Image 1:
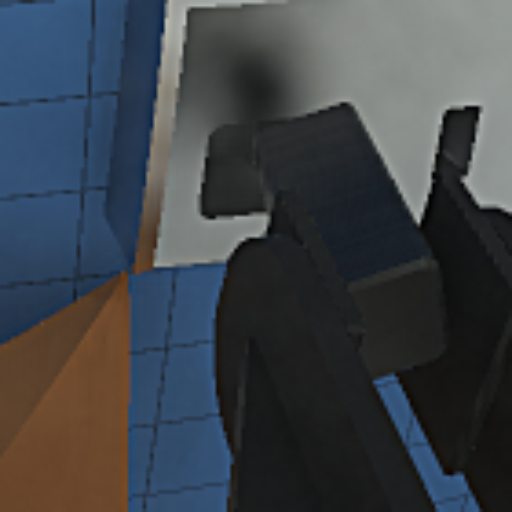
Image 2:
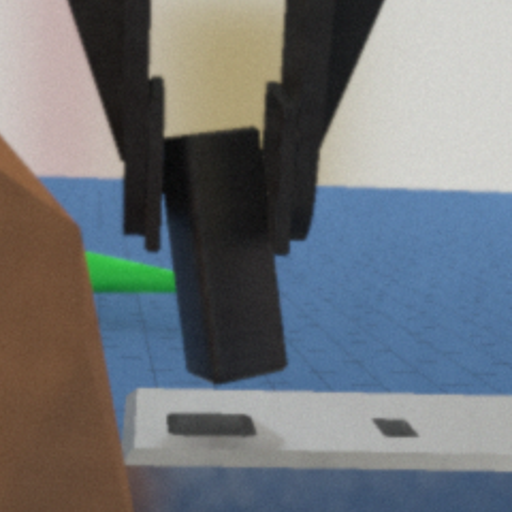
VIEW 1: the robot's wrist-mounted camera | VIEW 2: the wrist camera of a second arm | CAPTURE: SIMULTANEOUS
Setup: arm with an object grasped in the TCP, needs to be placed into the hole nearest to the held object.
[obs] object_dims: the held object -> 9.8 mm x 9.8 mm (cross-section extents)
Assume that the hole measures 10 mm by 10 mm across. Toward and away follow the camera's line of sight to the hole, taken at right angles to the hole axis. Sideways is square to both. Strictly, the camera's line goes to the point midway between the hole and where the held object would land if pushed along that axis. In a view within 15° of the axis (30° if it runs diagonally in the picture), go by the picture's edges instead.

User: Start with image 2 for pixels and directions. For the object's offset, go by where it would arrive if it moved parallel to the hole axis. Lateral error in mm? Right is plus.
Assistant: 3 mm

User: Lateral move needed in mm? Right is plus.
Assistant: -3 mm

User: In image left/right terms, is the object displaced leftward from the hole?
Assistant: No

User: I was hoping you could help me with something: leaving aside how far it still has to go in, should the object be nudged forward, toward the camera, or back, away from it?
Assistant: forward

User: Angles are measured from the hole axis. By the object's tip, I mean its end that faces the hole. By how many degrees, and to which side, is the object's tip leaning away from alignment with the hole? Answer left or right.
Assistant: 9 degrees, right
